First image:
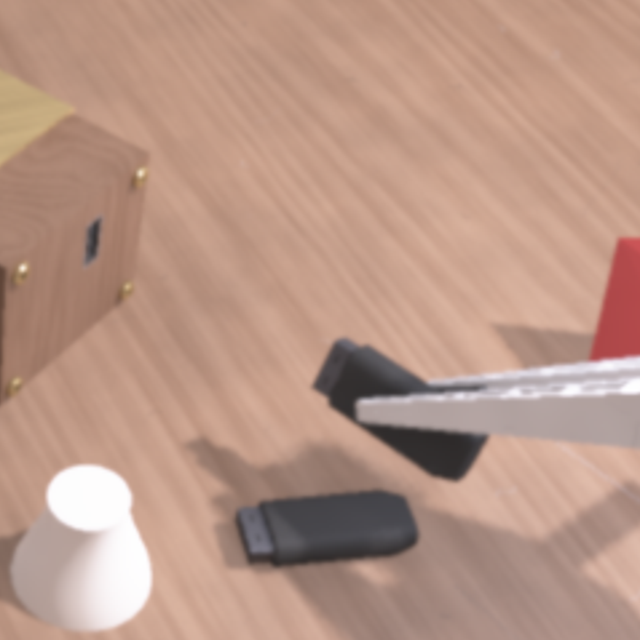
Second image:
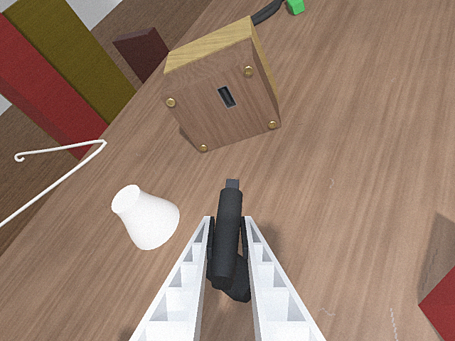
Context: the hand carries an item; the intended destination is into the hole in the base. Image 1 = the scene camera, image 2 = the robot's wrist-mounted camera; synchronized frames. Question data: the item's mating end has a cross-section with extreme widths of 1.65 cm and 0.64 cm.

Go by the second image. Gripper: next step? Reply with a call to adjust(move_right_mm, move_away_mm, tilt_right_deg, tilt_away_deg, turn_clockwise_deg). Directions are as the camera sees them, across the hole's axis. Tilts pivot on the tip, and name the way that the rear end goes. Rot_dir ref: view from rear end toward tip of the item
adjust(-3.0, 1.4, 6, -2, -25)
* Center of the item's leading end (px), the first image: (328, 362)
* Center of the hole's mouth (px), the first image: (92, 242)
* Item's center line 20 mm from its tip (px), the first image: (385, 400)
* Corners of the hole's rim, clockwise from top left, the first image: (87, 227), (101, 215), (97, 256), (83, 267)
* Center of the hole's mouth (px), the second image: (227, 97)
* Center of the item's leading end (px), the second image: (232, 188)
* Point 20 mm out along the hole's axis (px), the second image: (226, 115)
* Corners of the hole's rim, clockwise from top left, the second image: (217, 89), (226, 85), (236, 104), (227, 108)
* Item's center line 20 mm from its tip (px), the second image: (228, 223)
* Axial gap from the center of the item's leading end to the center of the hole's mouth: 81.0 mm
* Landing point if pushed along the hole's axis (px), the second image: (231, 95)
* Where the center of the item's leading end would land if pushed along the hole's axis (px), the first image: (99, 236)
